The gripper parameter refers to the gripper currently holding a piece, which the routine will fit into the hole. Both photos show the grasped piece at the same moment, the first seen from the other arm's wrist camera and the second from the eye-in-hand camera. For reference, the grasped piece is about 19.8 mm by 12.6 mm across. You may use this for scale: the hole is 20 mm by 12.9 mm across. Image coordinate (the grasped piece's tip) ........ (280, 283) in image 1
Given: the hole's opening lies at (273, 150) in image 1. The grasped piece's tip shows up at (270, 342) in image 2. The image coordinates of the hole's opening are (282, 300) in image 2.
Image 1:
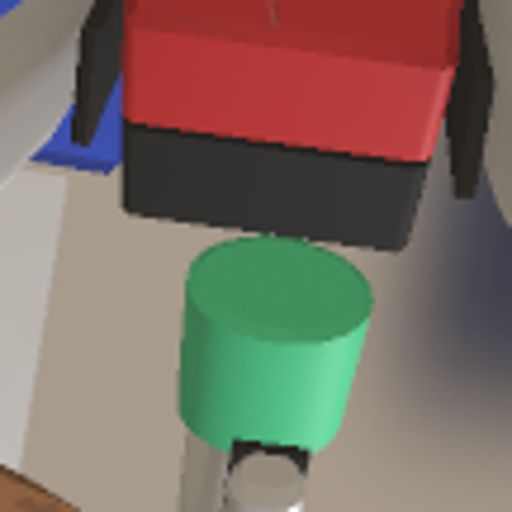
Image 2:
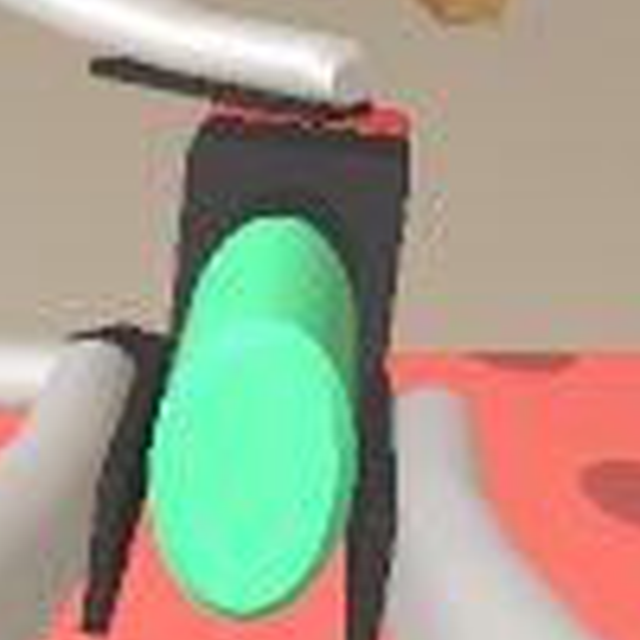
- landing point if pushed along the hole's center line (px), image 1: (301, 153)
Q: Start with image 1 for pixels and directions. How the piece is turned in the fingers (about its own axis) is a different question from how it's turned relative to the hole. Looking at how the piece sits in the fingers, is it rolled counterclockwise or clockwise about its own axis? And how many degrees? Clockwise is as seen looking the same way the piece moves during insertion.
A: counterclockwise, 2°
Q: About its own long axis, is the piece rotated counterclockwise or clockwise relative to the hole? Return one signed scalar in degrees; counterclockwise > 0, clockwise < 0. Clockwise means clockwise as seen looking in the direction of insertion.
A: 0
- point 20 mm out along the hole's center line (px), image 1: (258, 262)
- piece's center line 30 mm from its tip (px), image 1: (259, 406)
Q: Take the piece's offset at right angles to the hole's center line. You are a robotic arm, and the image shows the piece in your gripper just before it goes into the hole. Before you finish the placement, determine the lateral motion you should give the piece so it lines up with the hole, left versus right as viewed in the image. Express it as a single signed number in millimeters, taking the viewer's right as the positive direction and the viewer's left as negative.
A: -2.6 mm
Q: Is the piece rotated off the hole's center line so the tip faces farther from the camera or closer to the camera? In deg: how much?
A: closer, 1°
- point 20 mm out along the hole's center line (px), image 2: (268, 361)
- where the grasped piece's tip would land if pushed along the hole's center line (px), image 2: (287, 271)
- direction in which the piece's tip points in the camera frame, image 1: [0.05, -0.60, -0.80]
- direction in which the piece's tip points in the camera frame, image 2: [0.07, -0.31, 0.95]
